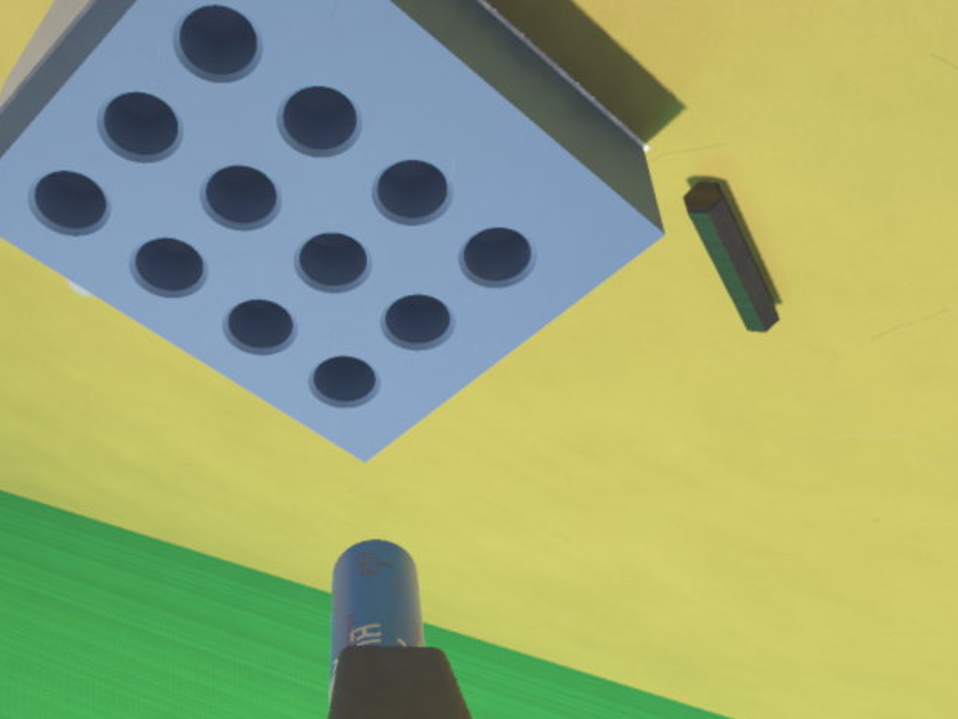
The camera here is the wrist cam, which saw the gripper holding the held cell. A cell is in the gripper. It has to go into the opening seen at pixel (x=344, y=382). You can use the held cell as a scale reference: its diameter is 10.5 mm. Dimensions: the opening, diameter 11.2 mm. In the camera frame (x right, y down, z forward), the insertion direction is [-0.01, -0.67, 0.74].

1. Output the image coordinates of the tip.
[375, 575]
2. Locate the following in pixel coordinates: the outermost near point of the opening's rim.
[344, 359]
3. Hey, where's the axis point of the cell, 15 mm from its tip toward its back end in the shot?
[377, 642]
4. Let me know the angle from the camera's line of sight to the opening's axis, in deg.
44°
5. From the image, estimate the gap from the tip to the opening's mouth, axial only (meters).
0.0682 m
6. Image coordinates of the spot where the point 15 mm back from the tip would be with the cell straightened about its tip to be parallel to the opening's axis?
[373, 680]
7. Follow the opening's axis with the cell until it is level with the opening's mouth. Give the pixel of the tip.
[380, 238]
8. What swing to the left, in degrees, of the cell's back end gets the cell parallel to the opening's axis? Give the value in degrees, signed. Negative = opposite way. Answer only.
+1
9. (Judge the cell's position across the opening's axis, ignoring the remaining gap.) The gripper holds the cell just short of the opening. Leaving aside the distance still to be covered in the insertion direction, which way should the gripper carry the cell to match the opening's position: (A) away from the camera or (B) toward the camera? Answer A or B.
A
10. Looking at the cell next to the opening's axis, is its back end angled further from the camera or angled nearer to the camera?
Nearer
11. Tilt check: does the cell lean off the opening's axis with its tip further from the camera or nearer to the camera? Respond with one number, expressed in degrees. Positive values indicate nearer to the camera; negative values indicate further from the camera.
-22
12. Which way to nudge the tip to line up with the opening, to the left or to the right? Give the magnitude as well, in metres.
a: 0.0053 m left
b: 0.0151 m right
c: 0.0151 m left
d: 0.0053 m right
a
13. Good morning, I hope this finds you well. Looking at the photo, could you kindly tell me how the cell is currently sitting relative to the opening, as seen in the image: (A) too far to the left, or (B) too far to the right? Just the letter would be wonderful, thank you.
B
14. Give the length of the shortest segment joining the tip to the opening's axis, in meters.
0.0327 m
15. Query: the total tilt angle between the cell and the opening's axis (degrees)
22°
